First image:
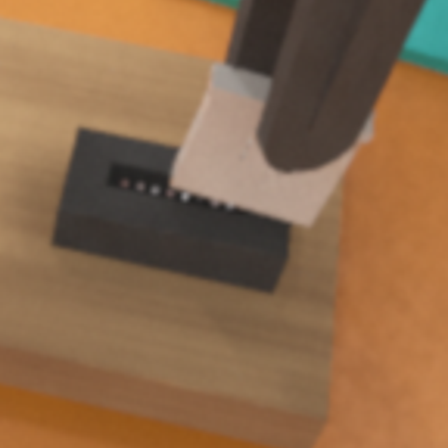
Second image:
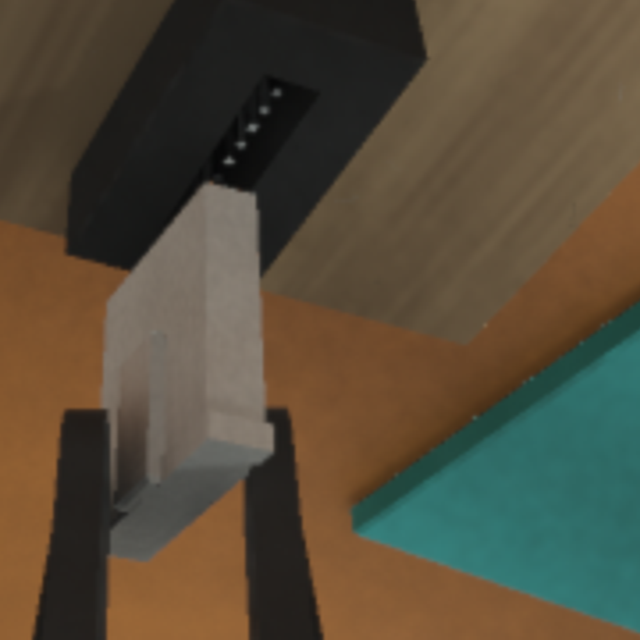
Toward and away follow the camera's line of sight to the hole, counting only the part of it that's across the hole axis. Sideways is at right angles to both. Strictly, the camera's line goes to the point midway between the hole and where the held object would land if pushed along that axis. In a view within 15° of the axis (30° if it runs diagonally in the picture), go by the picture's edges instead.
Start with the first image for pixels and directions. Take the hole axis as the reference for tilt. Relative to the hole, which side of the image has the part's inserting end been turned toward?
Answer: Left
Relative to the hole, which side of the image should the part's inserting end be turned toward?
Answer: Right
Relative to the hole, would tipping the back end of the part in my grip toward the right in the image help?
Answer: No
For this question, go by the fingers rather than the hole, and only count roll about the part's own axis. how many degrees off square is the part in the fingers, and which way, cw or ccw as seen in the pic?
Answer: 24.2° cw
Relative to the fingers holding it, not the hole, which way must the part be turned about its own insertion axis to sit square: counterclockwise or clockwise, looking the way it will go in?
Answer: Counterclockwise
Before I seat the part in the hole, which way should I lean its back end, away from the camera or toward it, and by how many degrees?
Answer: Toward the camera, by 2.6 degrees.
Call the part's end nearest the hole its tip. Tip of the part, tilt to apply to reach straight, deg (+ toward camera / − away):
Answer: -2.6°
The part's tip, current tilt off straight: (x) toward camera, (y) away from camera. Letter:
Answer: x
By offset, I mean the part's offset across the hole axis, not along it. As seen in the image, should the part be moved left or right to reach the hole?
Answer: Left
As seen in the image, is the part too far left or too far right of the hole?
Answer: Too far right
